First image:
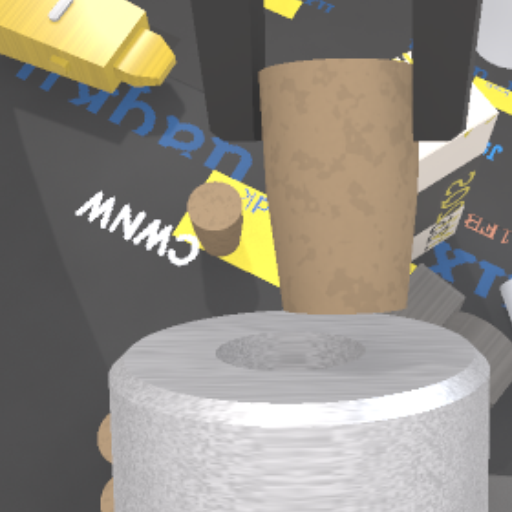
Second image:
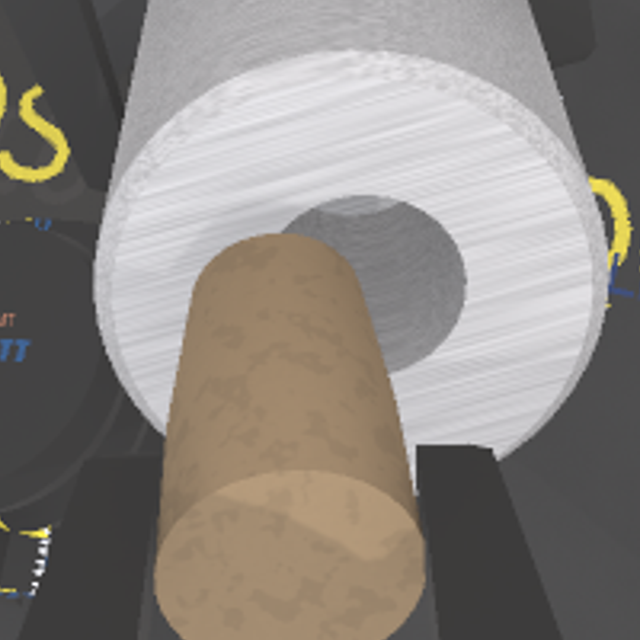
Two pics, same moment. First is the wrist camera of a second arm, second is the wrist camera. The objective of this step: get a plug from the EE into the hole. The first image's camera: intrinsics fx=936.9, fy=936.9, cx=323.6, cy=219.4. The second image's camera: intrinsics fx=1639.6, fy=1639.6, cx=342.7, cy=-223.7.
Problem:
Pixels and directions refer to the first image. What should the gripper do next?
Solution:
Tilt the plug's back end 7 degrees closer to the camera, pivoting on its leading end. Move the plug 7.4 mm left and 5.3 mm farther from the camera. Then guide it straight in.
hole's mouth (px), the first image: x=290, y=350
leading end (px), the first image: x=345, y=308
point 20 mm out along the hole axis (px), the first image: x=288, y=206
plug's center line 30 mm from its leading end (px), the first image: x=339, y=80
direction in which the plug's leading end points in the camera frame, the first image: [0.03, 1.00, 0.00]
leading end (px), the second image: x=276, y=302
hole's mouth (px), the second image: x=363, y=287
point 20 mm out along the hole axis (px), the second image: x=372, y=417
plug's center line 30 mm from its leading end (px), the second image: x=291, y=562
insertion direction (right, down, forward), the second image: [-0.03, -0.27, 0.96]
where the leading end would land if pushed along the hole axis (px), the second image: x=277, y=262
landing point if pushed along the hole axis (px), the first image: x=345, y=359
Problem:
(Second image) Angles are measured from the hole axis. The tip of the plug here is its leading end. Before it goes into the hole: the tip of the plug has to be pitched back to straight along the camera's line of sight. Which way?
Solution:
Away from the lens
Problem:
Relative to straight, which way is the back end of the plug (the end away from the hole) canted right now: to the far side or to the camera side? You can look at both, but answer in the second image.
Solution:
Far side
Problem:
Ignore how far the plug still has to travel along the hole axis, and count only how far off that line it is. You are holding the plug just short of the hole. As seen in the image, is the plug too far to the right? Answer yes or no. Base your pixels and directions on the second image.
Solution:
No
